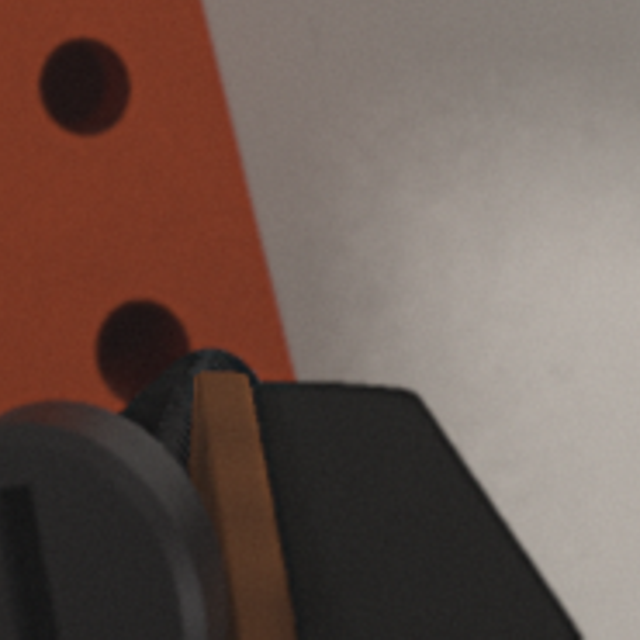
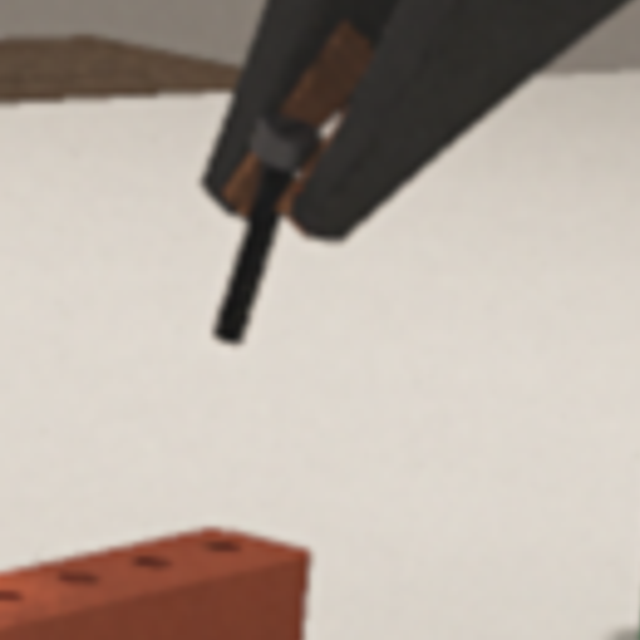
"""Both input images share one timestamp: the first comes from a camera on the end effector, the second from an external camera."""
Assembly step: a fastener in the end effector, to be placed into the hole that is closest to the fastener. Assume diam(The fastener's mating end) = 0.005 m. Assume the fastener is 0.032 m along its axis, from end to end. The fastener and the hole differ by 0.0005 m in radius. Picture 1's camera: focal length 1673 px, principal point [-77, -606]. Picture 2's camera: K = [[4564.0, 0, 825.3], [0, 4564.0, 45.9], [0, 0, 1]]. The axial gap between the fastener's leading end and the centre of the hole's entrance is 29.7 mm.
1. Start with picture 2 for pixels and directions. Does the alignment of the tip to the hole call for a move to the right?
Yes
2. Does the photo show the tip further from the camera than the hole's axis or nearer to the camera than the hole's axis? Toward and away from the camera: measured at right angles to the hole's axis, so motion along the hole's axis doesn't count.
Nearer
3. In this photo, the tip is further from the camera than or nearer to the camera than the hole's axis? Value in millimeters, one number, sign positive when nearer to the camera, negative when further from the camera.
1
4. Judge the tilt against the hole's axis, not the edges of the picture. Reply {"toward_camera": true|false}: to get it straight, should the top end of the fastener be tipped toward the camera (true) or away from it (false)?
{"toward_camera": false}
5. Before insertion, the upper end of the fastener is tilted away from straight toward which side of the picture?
Right
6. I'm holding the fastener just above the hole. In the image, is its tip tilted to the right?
No
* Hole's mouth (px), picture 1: [143, 353]
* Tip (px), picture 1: [216, 407]
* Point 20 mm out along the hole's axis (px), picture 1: [184, 420]
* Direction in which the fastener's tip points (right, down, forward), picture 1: [0.31, 0.35, 0.88]
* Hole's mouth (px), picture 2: [221, 546]
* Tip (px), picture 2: [227, 338]
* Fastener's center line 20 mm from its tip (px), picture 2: [267, 209]
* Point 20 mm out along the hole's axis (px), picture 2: [234, 406]
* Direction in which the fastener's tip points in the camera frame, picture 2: [-0.32, 0.90, 0.30]
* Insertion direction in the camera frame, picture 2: [-0.11, 0.99, 0.11]
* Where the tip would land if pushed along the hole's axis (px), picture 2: [207, 547]
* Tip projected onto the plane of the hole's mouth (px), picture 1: [147, 311]
